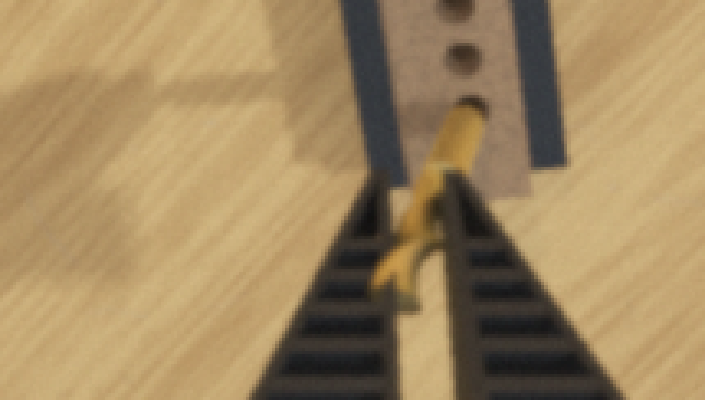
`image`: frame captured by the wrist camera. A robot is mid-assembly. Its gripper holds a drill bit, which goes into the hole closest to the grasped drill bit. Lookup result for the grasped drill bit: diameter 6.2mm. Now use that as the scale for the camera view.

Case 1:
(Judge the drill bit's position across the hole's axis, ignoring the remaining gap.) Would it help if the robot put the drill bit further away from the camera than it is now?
Yes

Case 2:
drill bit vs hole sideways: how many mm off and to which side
1.2 mm, left

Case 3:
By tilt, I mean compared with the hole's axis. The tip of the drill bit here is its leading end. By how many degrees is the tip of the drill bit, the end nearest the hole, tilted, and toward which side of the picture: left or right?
10° to the right

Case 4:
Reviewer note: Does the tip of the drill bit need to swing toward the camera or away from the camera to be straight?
The tip needs to swing 19° toward the camera.

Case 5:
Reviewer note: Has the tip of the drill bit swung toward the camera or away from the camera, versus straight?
The tip has swung 19° away from the camera.
